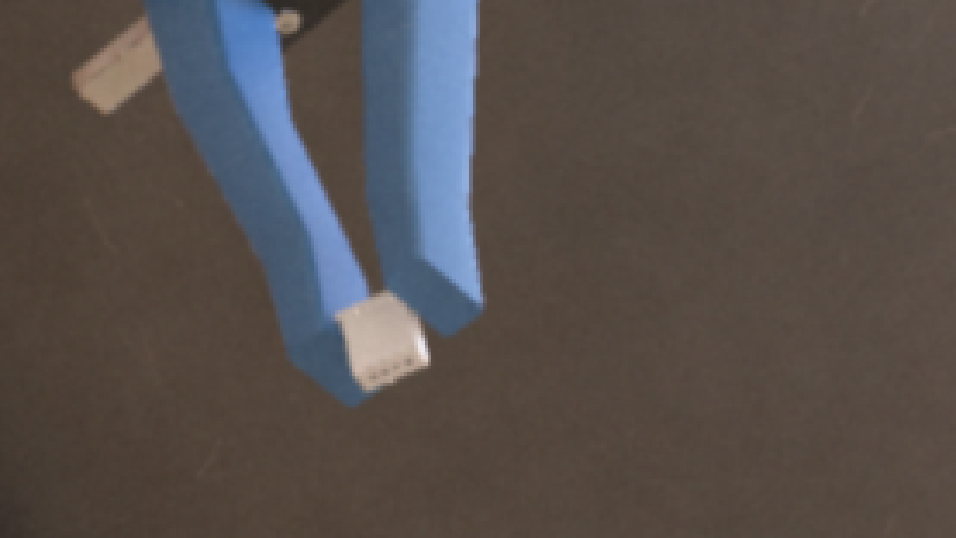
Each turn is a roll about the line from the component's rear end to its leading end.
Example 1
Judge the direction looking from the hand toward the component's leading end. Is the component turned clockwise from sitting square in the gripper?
no
